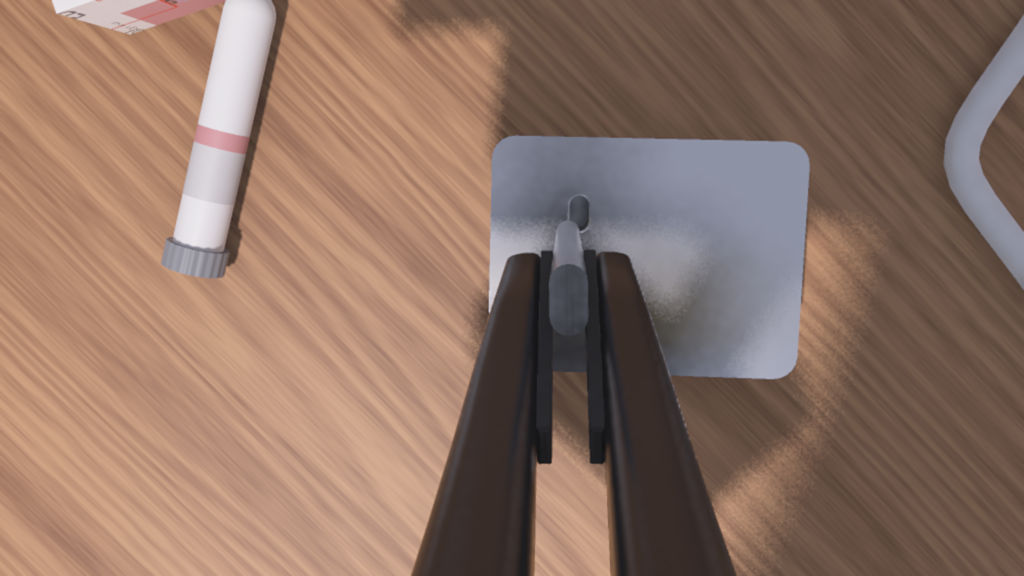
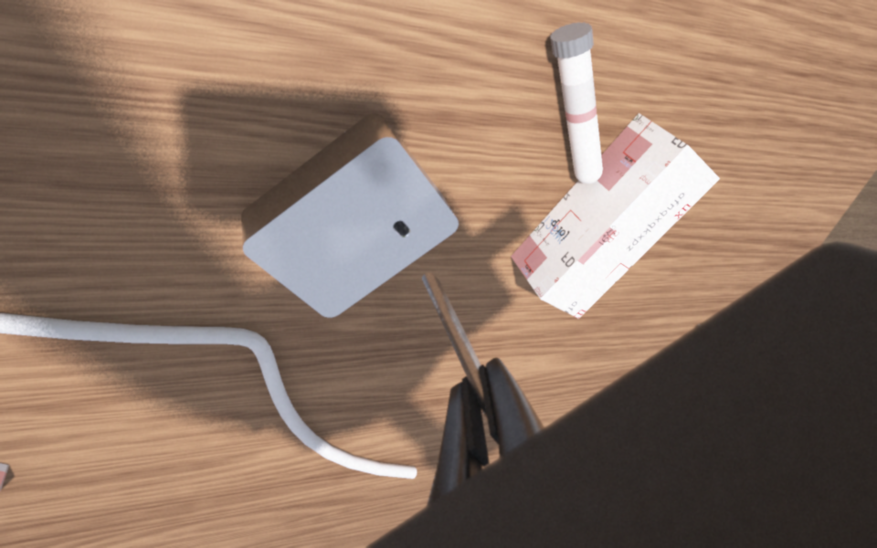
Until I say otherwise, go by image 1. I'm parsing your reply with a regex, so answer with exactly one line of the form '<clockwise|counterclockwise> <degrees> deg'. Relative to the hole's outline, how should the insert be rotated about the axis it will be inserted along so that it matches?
clockwise 3 deg
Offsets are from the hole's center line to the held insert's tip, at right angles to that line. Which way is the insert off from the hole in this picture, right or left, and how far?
Left, 2.3 mm
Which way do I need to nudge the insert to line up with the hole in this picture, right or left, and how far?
Right, 2.3 mm
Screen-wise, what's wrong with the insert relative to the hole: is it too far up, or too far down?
It's too far down on the screen.
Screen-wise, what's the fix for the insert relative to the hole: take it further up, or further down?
Take it further up on the screen.
